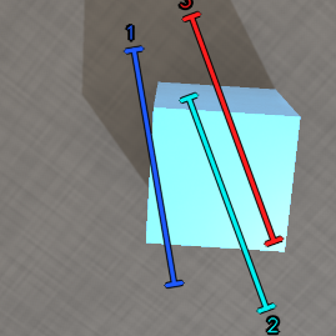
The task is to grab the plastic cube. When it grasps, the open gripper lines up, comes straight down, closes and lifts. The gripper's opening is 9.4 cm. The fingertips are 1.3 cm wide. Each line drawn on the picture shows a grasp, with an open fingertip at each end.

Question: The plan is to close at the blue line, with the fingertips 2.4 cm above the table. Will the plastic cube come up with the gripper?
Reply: Yes
